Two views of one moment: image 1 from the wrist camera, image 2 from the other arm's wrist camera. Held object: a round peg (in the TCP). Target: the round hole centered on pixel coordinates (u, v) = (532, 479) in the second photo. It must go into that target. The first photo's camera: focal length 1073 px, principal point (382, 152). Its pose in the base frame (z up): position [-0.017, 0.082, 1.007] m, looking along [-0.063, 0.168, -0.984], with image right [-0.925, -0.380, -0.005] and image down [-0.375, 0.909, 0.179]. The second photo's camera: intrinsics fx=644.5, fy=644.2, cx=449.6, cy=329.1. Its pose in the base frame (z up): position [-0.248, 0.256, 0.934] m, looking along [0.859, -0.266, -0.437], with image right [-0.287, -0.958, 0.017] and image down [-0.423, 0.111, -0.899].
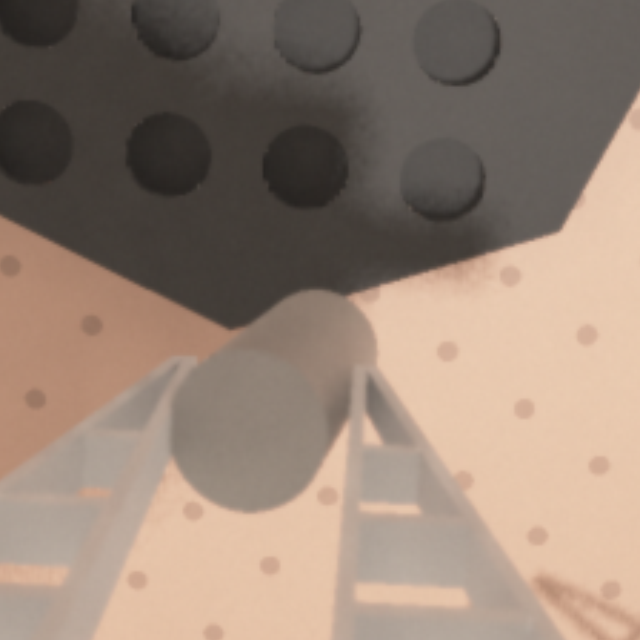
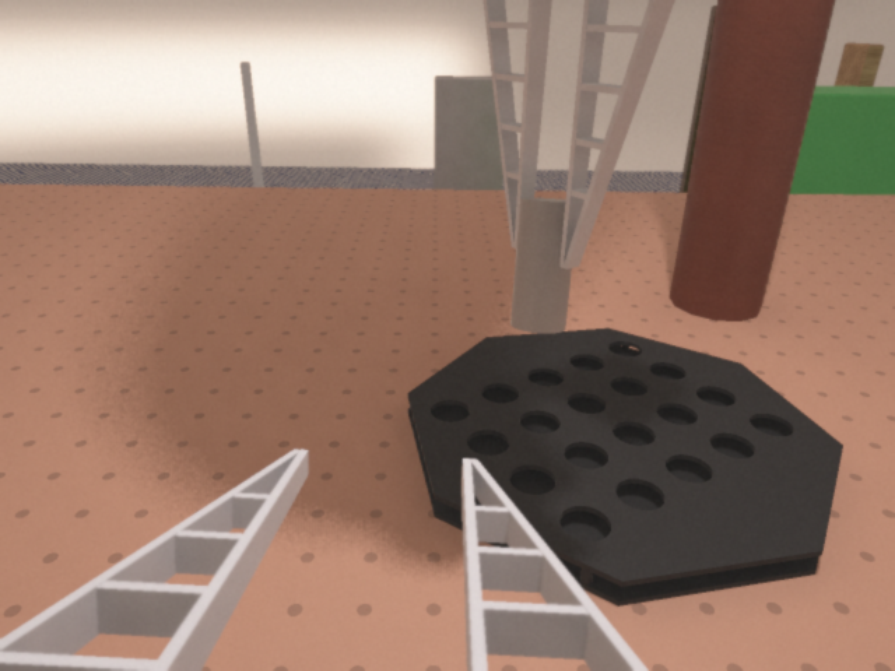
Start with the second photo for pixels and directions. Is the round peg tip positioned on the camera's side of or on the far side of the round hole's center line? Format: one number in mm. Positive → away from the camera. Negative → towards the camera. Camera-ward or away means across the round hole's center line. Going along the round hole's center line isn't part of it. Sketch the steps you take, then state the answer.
The second photo: tip at (537, 326), round hole at (532, 479)
The first photo: tip at (317, 351), round hole at (305, 168)
Let g be the gap along the axis, d the offset away from the second photo's camera, and s the offset to the right in the second photo
s ≈ -3.7 mm
In the second photo it looks 60.8 mm out along the axis: 0.78 g + 0.62 d = 60.8
In the first photo it looks 14.2 mm across the axis (right is positive): -0.89 d + 0.45 s = 14.2
Solving: g = 92.1 mm, d = -17.8 mm
Answer: -17.8
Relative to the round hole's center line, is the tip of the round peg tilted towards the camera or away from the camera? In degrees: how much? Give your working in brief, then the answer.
If it were straight, the round peg would be seen about 65° from end-on
It's seen about 76° from end-on
Its rear end leans 76 - 65 = 11° away from the camera, so its tip points towards the camera
Answer: towards, 11°
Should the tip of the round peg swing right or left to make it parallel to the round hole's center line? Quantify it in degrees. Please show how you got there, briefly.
Tip at (537, 326)
50 mm back along its center line: (549, 201)
If it were straight, that would be at (548, 205)
The difference has a component of 0.4 px right
At about 2.65 px/mm, that's 0.4 / 2.65 = 0.2 mm
Its rear end leans asin(0.2 / 50) = 0° that way
Answer: 0°
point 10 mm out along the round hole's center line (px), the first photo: (302, 175)
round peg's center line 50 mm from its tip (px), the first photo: (247, 430)
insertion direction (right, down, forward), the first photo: [0.01, -0.18, 0.98]
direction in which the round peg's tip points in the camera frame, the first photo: [0.13, -0.03, 0.99]
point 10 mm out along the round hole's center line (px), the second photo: (534, 462)
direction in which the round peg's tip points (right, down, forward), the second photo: [-0.05, 0.96, 0.26]
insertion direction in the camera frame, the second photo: [-0.02, 0.90, 0.44]
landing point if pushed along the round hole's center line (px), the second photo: (522, 502)
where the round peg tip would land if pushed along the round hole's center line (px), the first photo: (339, 226)
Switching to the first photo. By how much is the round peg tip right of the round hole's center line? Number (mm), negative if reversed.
9.0
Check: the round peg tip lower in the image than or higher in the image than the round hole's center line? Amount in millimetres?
lower, 15.8 mm
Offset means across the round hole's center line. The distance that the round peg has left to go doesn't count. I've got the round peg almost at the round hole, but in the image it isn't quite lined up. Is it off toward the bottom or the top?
bottom
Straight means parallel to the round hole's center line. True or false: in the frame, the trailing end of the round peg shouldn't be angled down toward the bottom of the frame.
False
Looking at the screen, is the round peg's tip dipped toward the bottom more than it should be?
Yes
